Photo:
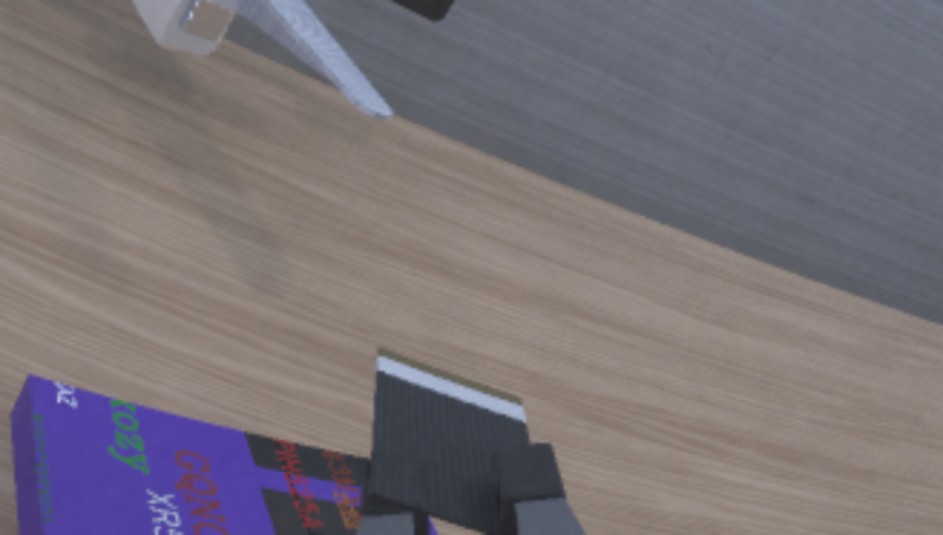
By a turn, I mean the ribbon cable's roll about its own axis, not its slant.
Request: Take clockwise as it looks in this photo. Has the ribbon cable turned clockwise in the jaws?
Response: yes
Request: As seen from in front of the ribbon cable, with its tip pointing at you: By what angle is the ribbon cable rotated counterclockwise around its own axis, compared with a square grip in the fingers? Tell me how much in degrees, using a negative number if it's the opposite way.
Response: 27.9
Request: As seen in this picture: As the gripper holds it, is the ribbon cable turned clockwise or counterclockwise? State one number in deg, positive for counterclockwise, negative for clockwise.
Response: -27.9
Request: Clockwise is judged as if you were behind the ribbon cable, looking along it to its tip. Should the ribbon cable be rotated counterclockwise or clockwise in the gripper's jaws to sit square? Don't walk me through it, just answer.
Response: counterclockwise
